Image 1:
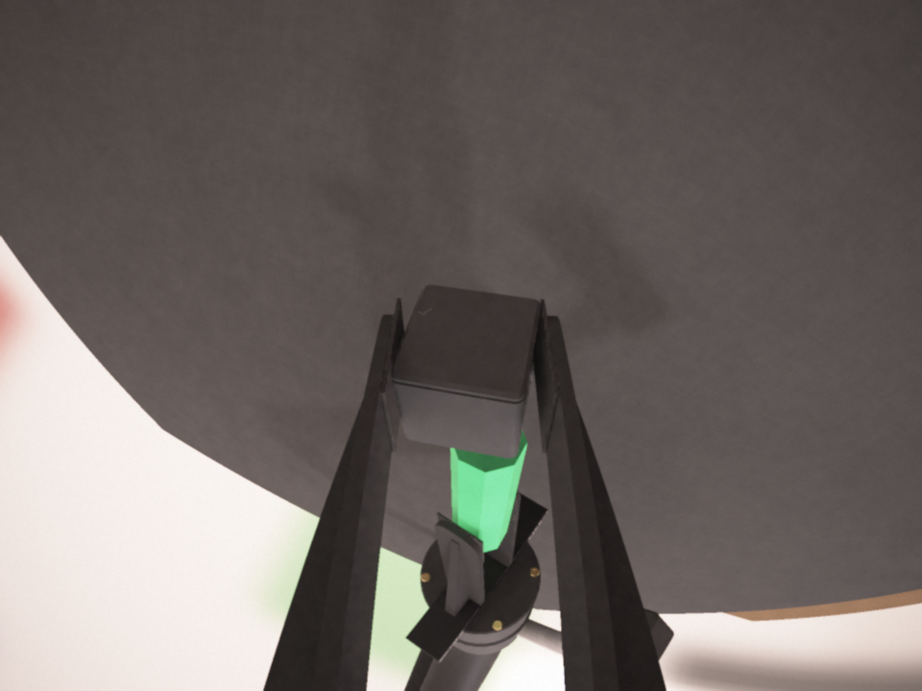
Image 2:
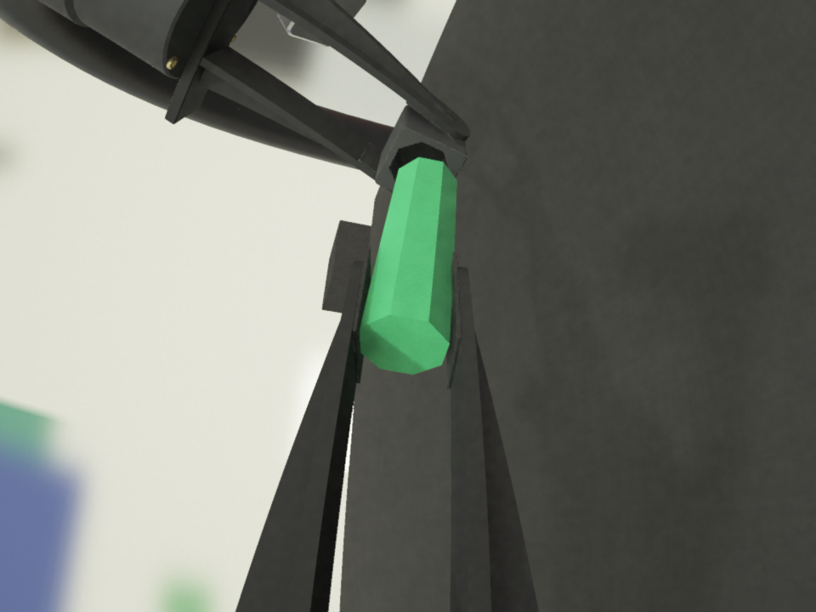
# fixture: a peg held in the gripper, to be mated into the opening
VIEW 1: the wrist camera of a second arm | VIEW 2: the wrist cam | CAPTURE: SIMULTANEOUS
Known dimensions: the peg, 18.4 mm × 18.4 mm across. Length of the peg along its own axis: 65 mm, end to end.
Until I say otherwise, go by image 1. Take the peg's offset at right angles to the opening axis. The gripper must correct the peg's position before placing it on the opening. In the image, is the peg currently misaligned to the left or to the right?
To the right
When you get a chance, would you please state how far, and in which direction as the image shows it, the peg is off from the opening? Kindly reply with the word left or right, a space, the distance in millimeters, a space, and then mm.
right 4.3 mm
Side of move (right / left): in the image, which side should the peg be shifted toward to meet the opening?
Left
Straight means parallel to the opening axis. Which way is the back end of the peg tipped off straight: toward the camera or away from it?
The back end is tipped toward the camera.
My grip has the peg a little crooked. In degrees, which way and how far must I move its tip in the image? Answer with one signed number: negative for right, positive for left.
2.1°
